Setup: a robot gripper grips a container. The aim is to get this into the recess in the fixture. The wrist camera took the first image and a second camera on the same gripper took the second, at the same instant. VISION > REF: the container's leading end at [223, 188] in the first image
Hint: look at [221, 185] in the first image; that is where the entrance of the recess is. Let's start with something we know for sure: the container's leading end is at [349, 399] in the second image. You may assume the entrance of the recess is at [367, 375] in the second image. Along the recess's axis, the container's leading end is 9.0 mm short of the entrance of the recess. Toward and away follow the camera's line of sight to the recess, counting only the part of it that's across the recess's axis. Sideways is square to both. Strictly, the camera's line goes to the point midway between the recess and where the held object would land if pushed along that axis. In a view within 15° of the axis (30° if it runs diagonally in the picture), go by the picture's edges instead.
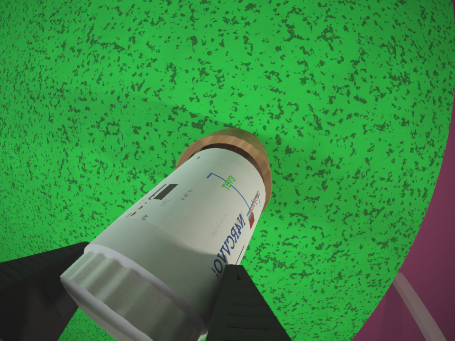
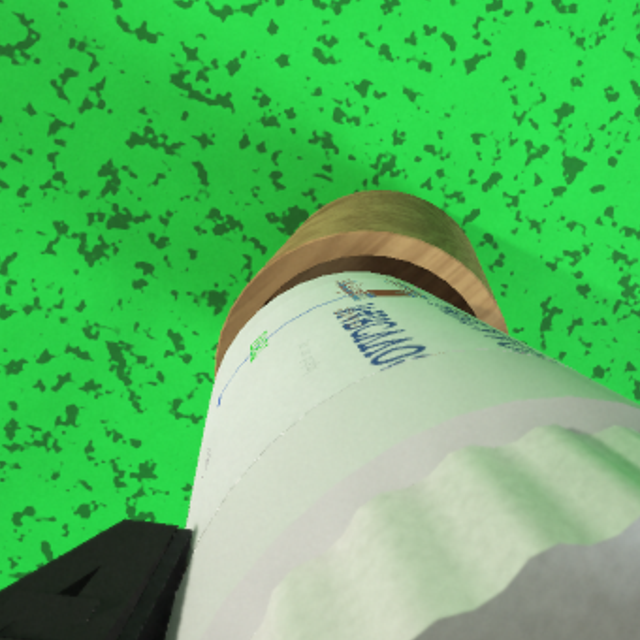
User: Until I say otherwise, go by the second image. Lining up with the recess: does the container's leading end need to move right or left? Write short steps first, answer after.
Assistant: Leading end at [349, 399], recess at [367, 375]
Gap along the axis ≈ 9.0 mm
Pushed straight in, it lands at [354, 378]
Its miss has a component of 12.6 px left
Scale that way ≈ 4.69 px/mm
Offset = 12.6 / 4.69 = 2.7 mm
Answer: Right

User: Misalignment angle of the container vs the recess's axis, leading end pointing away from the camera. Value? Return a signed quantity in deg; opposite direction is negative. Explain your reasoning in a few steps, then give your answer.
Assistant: Leading end at [349, 399]
50 mm back along its center line: [415, 528]
If it were straight, that would be at [307, 603]
The difference has a component of 71.9 px towards the camera
At about 7.49 px/mm, that's 71.9 / 7.49 = 9.6 mm
Its back end leans asin(9.6 / 50) = 11° that way, so its leading end points away from the camera
Answer: 11

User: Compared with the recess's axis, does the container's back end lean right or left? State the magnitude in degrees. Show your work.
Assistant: Leading end at [349, 399]
50 mm back along its center line: [415, 528]
If it were straight, that would be at [307, 603]
The difference has a component of 92.7 px right
At about 8.37 px/mm, that's 92.7 / 8.37 = 11.1 mm
Its back end leans asin(11.1 / 50) = 13° that way, so its leading end points left
Answer: Right, 13°
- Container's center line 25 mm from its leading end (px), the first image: [205, 212]
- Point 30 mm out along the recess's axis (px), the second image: [354, 455]
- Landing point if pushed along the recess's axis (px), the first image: [225, 183]

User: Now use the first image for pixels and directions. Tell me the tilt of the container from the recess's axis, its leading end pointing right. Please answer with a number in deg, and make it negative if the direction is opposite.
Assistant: 6

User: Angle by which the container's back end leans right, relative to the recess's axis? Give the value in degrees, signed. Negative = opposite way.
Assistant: -6
